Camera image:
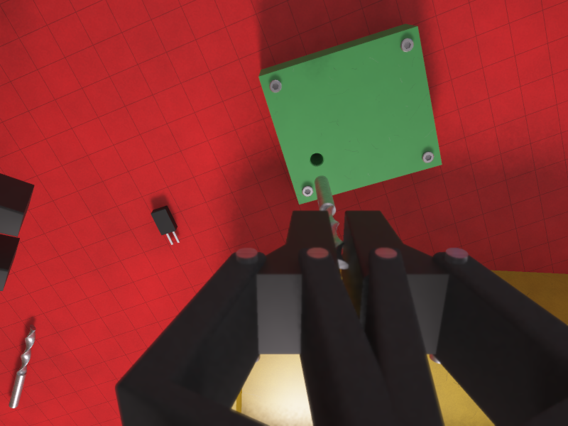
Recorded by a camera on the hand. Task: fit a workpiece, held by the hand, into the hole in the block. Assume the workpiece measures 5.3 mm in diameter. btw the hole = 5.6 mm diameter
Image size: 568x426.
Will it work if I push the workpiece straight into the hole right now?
Yes. It's lined up and straight, so slide it straight in.

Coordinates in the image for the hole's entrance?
(316, 159)

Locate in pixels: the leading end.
(321, 181)

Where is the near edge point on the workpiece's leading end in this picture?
(320, 176)

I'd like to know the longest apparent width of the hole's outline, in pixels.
13 px

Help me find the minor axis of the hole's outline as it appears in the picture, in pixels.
12 px

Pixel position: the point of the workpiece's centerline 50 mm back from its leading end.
(334, 240)

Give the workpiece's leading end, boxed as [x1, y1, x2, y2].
[315, 176, 326, 186]

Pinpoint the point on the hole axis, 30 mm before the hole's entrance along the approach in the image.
(321, 184)

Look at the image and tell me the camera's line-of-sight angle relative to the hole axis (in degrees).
18°

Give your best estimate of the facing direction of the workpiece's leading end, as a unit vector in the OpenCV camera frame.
[0.00, -0.40, 0.92]

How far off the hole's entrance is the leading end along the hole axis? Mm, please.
27.5 mm
